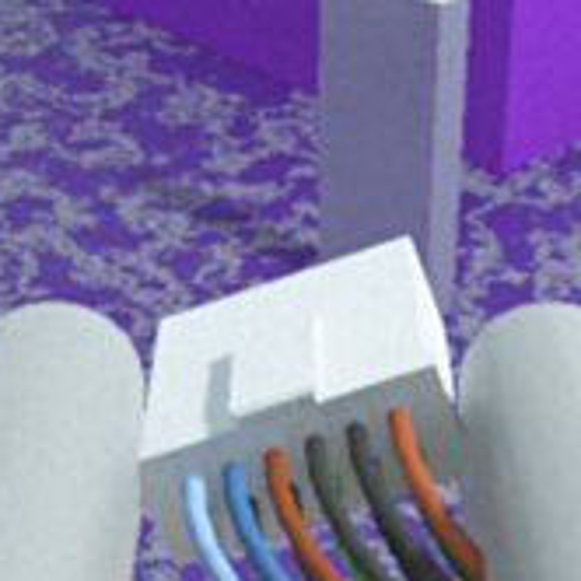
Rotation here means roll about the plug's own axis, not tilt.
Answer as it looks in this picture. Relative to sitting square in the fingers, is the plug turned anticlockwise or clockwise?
anticlockwise

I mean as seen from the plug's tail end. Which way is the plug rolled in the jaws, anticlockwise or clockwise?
anticlockwise
